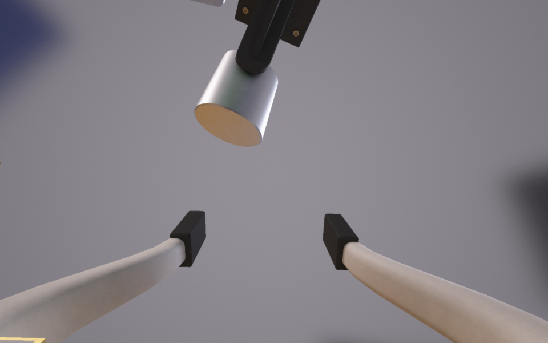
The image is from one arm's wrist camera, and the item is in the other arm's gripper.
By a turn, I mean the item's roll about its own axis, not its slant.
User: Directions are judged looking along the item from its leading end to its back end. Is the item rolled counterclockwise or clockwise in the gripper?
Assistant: Clockwise
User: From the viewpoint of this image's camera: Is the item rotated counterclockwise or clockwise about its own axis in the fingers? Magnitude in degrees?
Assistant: 9 deg clockwise
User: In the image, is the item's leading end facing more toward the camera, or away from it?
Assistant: Toward
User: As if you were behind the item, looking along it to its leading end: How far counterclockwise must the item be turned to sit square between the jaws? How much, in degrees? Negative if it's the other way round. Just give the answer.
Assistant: -9
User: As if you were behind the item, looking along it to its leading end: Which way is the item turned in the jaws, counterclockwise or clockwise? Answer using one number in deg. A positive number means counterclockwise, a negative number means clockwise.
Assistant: 9
